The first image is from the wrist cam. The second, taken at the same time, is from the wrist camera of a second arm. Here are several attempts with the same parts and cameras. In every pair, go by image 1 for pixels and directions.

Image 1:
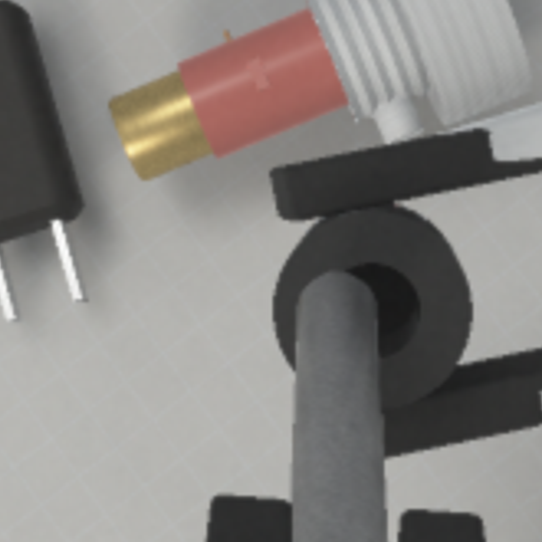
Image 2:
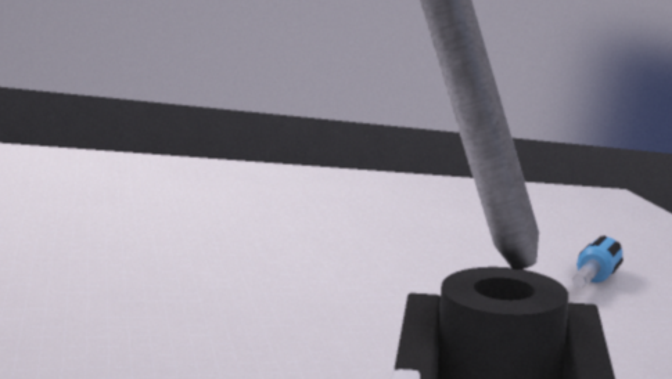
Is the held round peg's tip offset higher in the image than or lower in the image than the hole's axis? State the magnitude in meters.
0.0028 m higher
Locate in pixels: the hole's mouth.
(372, 311)
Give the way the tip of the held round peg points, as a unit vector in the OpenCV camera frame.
[0.06, -0.36, 0.93]

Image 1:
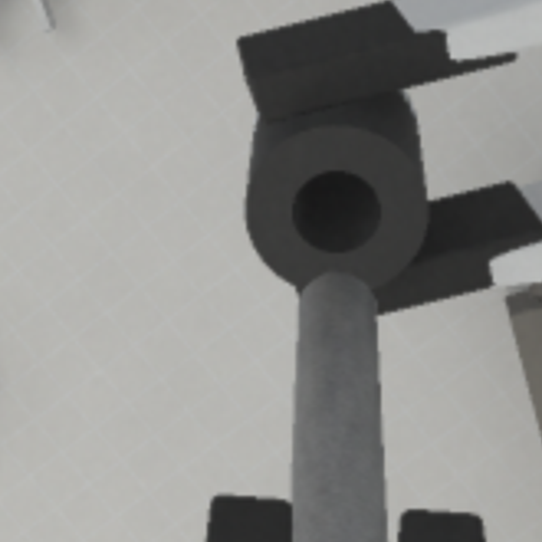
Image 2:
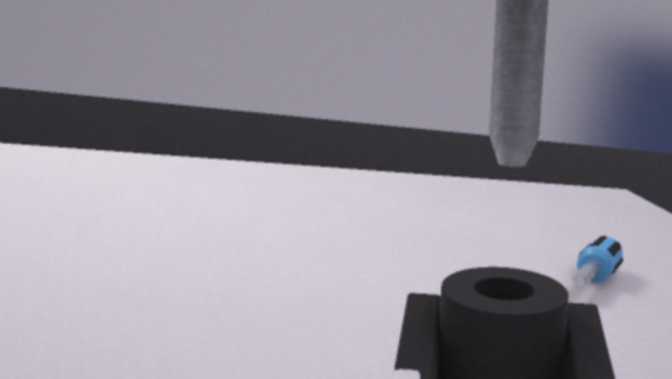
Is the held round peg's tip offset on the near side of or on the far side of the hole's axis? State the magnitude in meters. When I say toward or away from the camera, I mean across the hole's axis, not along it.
0.0000 m
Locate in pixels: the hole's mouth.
(336, 212)
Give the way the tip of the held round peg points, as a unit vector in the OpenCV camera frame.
[0.06, -0.36, 0.93]

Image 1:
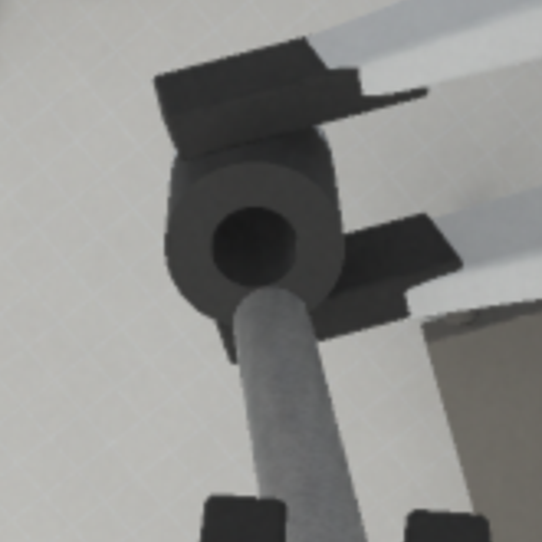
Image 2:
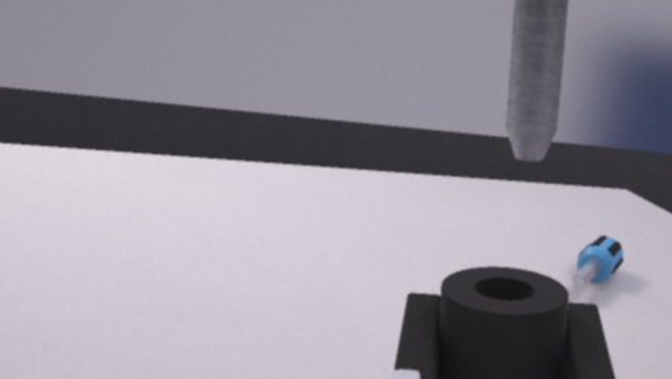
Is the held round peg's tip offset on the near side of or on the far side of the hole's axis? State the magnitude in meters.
0.0030 m to the near side
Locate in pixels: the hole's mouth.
(254, 247)
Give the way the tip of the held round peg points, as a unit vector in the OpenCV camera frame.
[-0.05, -0.33, 0.94]

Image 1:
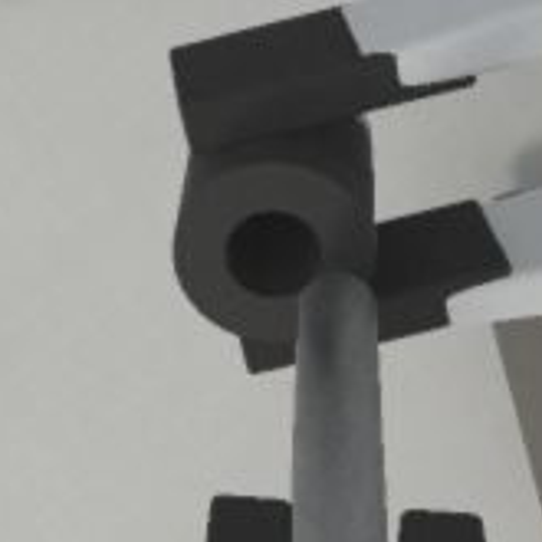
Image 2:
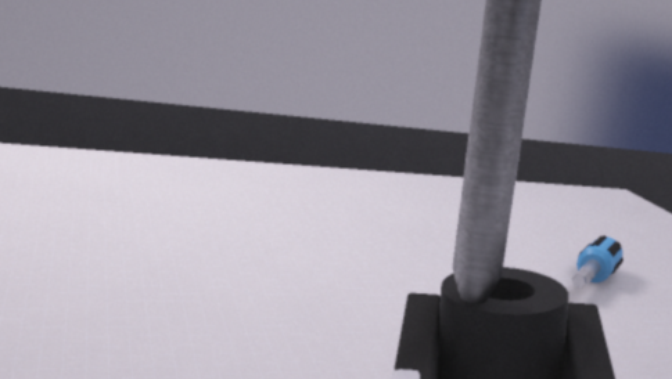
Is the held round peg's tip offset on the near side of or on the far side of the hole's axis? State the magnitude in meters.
0.0039 m to the far side
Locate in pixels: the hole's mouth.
(273, 255)
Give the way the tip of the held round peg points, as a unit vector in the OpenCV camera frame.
[0.06, -0.36, 0.93]

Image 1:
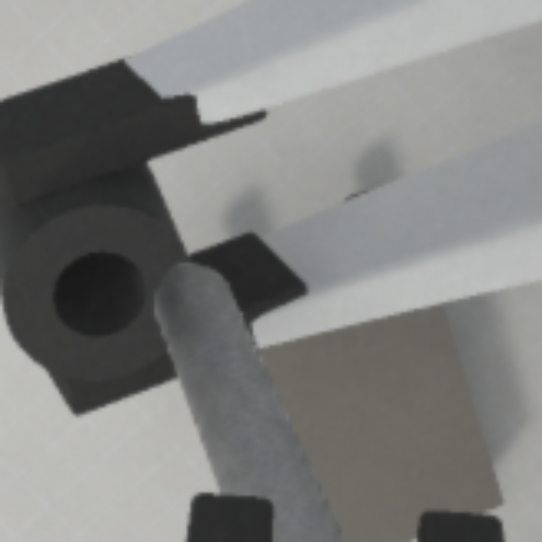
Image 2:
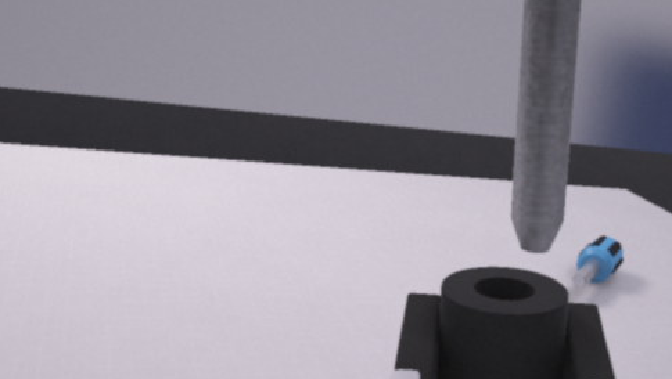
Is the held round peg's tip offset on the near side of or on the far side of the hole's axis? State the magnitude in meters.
0.0034 m to the near side
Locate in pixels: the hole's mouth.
(99, 294)
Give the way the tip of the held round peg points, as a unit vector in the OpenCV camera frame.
[-0.19, -0.38, 0.91]

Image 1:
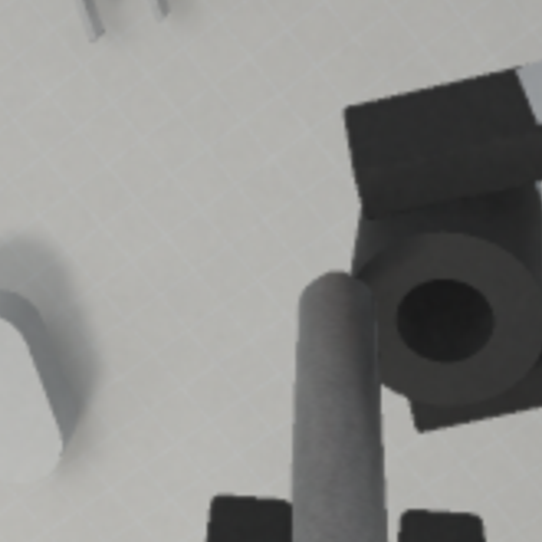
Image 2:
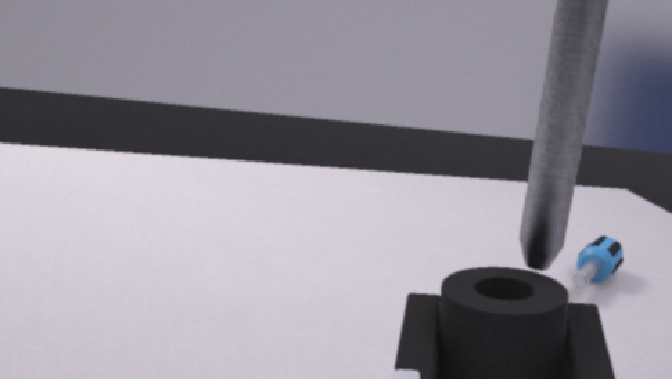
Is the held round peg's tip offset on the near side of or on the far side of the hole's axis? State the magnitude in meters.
0.0029 m to the near side
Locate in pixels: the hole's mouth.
(444, 321)
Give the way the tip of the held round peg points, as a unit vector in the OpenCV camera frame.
[0.06, -0.36, 0.93]
